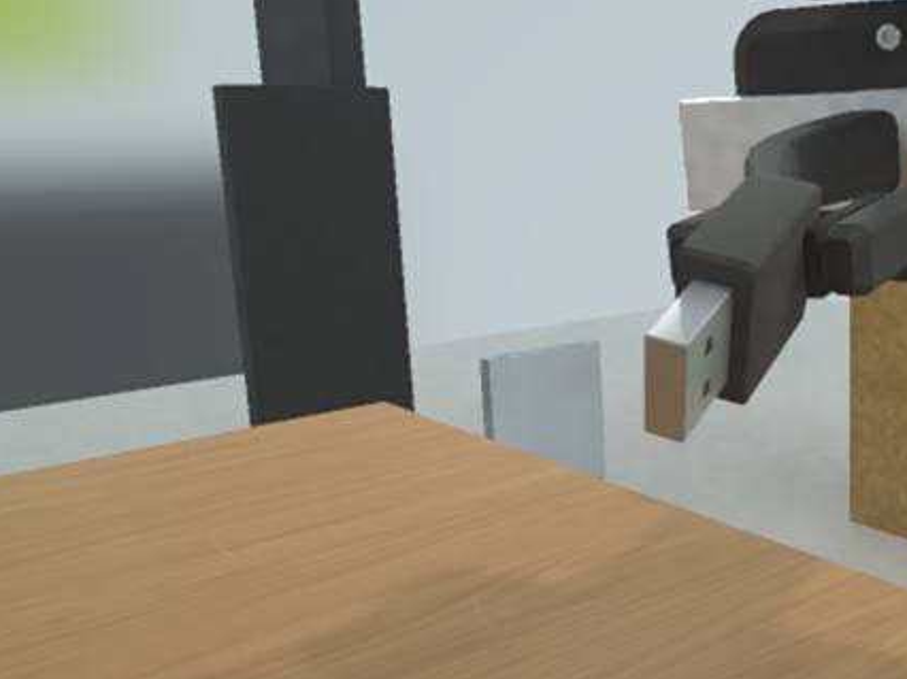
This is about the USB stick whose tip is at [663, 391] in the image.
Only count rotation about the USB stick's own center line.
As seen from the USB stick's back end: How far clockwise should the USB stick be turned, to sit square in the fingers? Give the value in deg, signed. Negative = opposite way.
15

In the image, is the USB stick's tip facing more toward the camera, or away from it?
toward

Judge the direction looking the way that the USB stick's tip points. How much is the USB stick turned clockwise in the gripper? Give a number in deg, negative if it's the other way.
-15

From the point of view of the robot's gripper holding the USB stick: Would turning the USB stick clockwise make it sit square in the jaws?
yes

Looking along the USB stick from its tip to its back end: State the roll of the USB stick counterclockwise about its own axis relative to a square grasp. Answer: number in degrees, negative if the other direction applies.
-15
